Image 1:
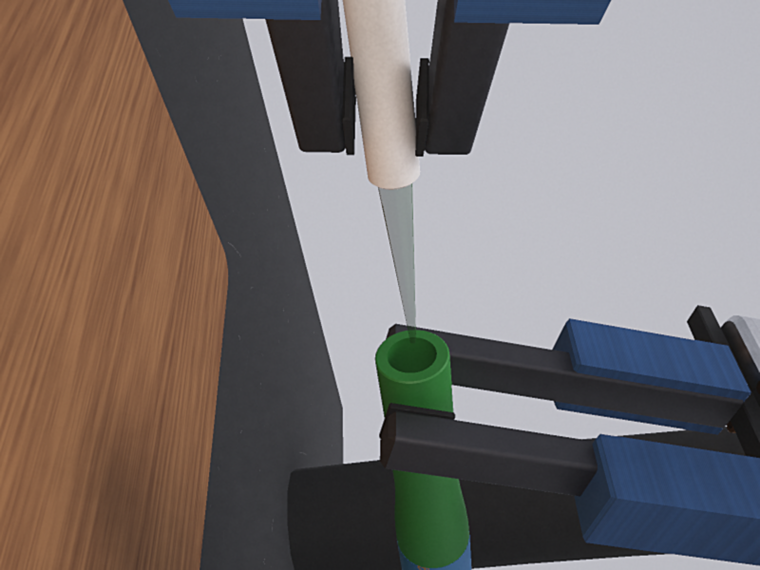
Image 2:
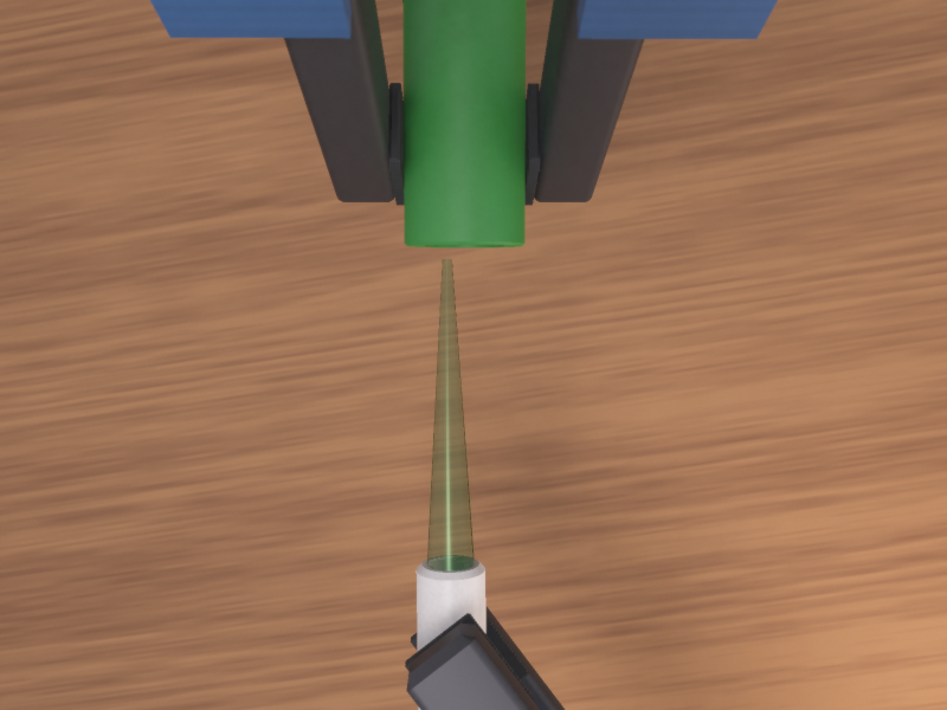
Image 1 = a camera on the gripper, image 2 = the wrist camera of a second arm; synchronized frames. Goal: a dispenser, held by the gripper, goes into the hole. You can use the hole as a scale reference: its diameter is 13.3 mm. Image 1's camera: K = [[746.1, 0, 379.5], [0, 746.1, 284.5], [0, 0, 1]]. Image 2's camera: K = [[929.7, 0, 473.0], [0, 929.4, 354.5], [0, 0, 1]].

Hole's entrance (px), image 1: [411, 354]
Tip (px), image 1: [413, 341]
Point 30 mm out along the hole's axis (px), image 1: [401, 267]
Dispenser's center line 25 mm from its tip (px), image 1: [404, 269]
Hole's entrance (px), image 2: [464, 246]
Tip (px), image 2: [447, 259]
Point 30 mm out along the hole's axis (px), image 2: [464, 425]
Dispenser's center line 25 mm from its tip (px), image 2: [449, 408]
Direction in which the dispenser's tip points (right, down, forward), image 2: [-0.01, -1.00, -0.08]
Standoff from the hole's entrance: 2.1 mm
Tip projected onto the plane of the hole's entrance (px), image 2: [447, 246]
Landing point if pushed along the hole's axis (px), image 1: [413, 347]

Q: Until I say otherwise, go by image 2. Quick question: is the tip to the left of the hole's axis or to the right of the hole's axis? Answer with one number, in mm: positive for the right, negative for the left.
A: -2.9

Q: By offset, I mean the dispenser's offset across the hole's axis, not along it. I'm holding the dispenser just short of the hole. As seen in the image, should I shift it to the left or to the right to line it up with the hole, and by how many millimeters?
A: To the right, 2.9 mm

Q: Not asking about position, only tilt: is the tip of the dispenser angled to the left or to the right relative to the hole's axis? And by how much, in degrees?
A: Left, 1°

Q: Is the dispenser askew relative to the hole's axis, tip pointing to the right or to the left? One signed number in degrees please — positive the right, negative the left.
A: -1

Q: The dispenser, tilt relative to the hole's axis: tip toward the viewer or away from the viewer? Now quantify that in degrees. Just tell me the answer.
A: 0°

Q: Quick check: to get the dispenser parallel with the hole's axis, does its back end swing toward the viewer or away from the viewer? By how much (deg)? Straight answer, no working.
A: 0°

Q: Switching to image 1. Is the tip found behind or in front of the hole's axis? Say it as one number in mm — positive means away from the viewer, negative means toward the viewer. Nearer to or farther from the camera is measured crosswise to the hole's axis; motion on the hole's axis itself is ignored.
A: 2.8

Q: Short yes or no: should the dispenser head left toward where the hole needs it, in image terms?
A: Yes

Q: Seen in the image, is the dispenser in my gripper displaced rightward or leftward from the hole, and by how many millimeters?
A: Rightward, 0.8 mm
